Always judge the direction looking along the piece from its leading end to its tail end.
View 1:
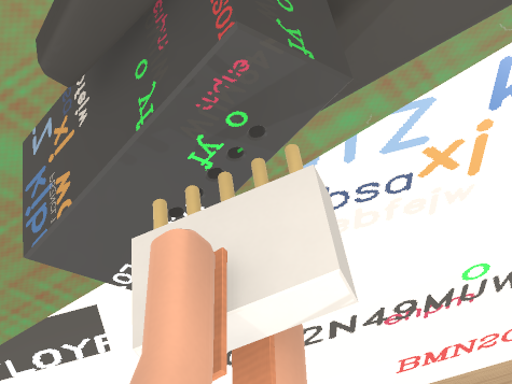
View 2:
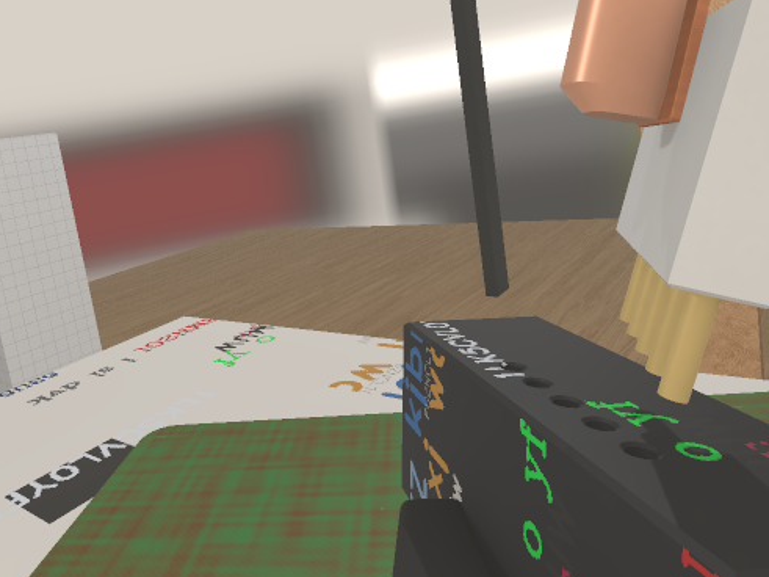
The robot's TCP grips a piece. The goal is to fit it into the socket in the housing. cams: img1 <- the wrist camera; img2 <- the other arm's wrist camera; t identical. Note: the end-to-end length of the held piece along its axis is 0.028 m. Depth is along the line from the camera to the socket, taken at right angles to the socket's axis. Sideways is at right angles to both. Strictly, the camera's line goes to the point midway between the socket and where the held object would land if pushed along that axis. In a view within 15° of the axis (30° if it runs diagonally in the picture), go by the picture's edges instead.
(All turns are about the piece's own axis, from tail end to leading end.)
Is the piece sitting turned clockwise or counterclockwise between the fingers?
Counterclockwise
